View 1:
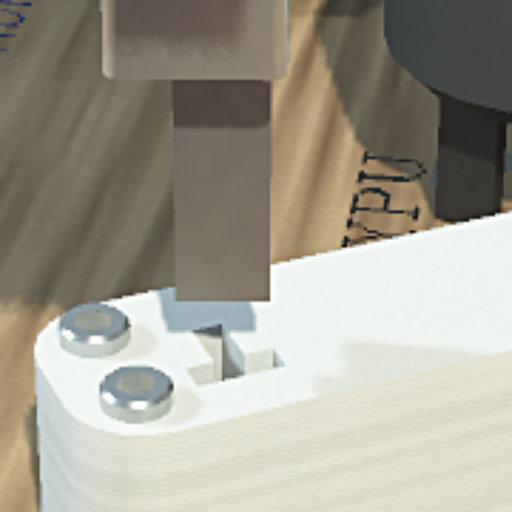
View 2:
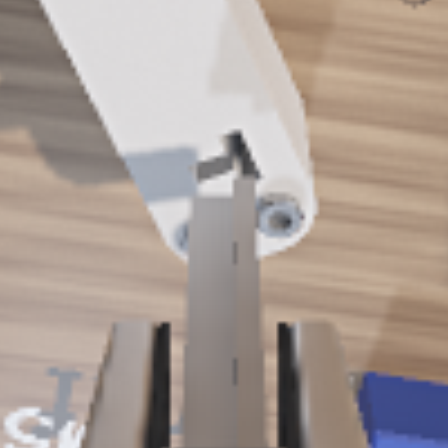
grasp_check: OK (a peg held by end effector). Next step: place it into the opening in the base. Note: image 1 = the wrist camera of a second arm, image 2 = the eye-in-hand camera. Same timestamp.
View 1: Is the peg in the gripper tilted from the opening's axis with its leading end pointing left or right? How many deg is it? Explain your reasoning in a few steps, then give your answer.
Leading end at (222, 276)
10 mm back along its center line: (222, 169)
If it were straight, that would be at (222, 169)
The difference has a component of 0.0 px left
At about 12.7 px/mm, that's 0.0 / 12.7 = 0.0 mm
Its rear end leans asin(0.0 / 10) = 0° that way
Answer: 0°
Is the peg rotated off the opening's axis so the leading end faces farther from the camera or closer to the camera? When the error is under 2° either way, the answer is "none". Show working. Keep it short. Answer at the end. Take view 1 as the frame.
If it were straight, the peg would be seen about 58° from end-on
It's seen about 58° from end-on
Its rear end leans 58 - 58 = 0°
Answer: none
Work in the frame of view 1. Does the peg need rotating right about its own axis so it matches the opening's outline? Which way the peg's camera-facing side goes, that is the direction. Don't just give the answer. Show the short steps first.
Across its leading end, its midline runs from (176, 276) to (269, 276)
Matched to the opening, that would run from (179, 286) to (265, 267)
So it's rolled about 22° left
Answer: yes
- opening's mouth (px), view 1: (224, 351)
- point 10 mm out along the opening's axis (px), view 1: (224, 247)
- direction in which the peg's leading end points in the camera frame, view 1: [-0.02, 0.87, 0.49]
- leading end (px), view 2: (222, 203)
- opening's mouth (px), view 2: (221, 164)
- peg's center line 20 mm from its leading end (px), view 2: (223, 333)
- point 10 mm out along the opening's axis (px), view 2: (222, 218)
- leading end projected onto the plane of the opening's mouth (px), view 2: (222, 165)
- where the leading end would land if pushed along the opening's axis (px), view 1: (223, 351)
